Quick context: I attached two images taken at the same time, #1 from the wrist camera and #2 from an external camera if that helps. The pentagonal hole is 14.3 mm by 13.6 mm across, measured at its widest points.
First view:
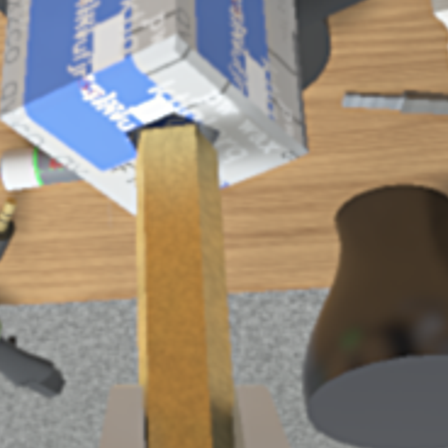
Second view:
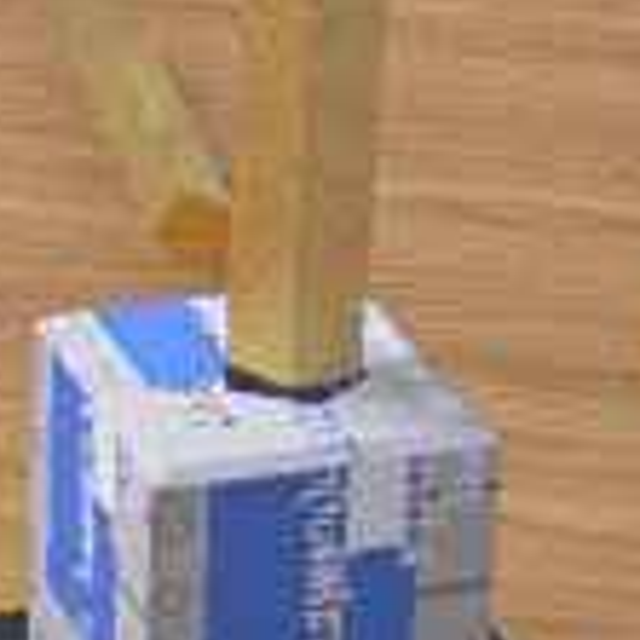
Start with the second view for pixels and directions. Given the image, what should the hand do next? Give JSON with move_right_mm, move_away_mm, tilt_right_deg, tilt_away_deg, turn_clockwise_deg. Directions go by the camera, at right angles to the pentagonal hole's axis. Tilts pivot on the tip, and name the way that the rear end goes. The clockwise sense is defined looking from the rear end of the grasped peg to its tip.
{"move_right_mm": -0.2, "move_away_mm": 0.0, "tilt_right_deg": -1, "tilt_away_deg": -1, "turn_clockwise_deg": -26}
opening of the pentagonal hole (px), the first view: [172, 140]
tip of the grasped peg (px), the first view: [174, 148]
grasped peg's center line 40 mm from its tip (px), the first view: [184, 404]
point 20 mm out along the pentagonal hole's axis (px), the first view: [175, 259]
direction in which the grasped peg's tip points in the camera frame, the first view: [0.01, -0.76, 0.65]
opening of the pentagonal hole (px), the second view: [291, 371]
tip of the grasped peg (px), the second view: [294, 356]
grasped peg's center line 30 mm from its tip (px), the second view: [314, 42]
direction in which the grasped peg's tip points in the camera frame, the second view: [-0.04, 0.91, 0.41]
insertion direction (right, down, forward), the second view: [-0.02, 0.91, 0.42]
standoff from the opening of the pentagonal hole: 1.5 mm
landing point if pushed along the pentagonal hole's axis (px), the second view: [293, 371]
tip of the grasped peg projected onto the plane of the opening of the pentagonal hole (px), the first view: [174, 140]
